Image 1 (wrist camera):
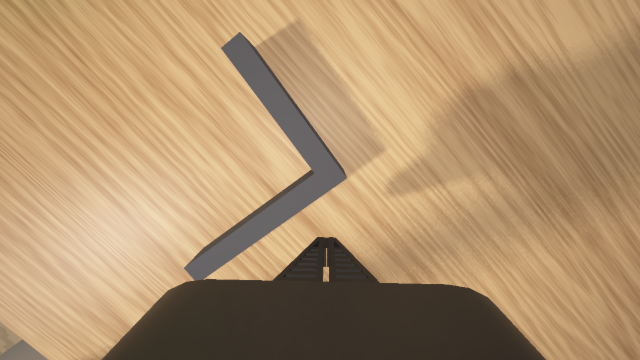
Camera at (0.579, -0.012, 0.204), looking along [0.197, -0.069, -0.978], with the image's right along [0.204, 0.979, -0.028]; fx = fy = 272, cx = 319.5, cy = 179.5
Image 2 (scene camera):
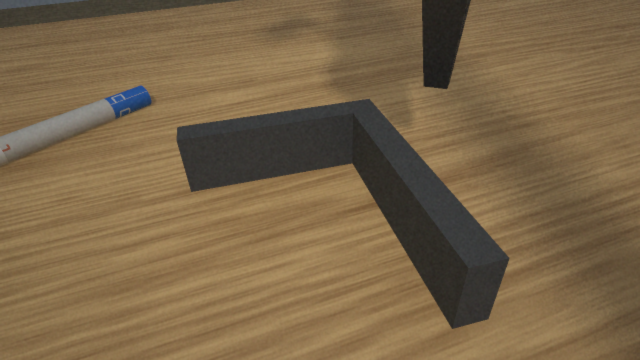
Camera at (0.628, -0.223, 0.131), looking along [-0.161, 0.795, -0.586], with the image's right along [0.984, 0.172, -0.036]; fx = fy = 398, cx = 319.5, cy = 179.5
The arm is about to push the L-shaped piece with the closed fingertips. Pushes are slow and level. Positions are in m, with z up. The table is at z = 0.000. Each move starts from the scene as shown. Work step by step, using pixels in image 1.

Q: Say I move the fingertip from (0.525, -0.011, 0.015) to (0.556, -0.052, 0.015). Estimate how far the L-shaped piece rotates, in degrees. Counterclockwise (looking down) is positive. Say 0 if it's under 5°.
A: Center of mass: (273, 173)
Path: (312, 38) to (262, 101)
Looking along the push, its line passes 0.036 m right of the center of mass.
Pushing on the right turns it counterclockwise.
Answer: 15

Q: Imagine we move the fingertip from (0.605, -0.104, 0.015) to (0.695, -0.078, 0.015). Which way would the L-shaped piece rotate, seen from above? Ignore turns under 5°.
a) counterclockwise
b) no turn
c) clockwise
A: Center of mass: (273, 173)
Path: (210, 185) to (274, 289)
Looking along the push, its line passes 0.045 m right of the center of mass.
Pushing on the right turns it counterclockwise.
Answer: a

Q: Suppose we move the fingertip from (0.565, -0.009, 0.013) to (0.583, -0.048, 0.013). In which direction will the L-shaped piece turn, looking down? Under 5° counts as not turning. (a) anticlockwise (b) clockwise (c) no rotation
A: Center of mass: (273, 173)
Path: (327, 101) to (278, 139)
Looking along the push, its line passes 0.017 m right of the center of mass.
Pushing on the right turns it counterclockwise.
Answer: a

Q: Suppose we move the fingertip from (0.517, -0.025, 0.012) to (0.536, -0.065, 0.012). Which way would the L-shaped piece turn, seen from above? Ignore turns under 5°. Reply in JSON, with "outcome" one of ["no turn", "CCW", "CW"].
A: Center of mass: (273, 173)
Path: (289, 32) to (237, 75)
Looking along the push, its line passes 0.067 m right of the center of mass.
Pushing on the right turns it counterclockwise.
Answer: {"outcome": "CCW"}

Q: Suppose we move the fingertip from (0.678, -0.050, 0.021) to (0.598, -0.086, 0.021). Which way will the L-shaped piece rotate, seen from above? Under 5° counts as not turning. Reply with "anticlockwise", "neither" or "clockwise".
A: Center of mass: (273, 173)
Path: (304, 267) to (227, 172)
Looking along the push, its line passes 0.024 m left of the center of mass.
Pushing on the left turns it clockwise.
Answer: clockwise
